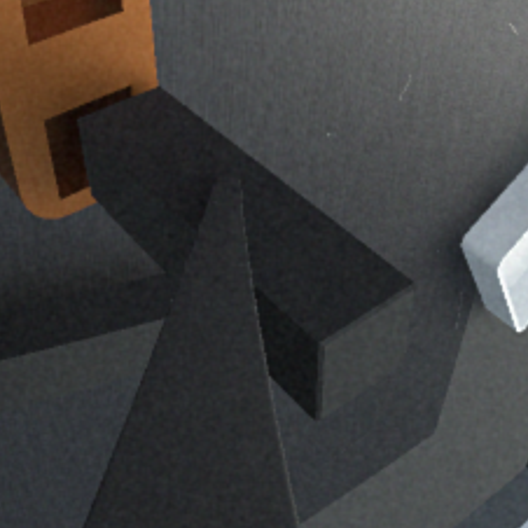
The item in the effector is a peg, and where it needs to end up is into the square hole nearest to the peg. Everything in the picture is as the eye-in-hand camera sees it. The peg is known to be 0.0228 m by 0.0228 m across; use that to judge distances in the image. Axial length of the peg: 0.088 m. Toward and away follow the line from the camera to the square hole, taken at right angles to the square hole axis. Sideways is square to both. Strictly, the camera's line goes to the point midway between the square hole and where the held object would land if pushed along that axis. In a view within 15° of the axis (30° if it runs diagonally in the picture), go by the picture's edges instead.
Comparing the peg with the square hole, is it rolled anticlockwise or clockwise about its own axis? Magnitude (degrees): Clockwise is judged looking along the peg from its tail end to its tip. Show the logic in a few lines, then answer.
Across its tip, its midline runs from (85, 155) to (159, 124)
Matched to the square hole, that would run from (85, 155) to (159, 124)
So it's rolled about 0°
So: 0 deg
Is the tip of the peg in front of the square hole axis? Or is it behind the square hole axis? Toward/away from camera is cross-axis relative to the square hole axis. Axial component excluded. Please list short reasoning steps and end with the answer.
Tip at (123, 139), square hole at (94, 143)
Gap along the axis ≈ 1.1 mm
Pushed straight in, it lands at (120, 137)
Its miss has a component of 15.4 px away from the viewer
Scale that way ≈ 3.05 px/mm
Offset = 15.4 / 3.05 = 5.0 mm
So: Behind
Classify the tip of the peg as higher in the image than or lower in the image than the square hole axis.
Higher
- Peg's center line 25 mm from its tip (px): (177, 189)
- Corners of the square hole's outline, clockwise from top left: (43, 120), (131, 84), (141, 163), (59, 200)
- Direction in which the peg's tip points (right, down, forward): [-0.63, -0.48, 0.61]
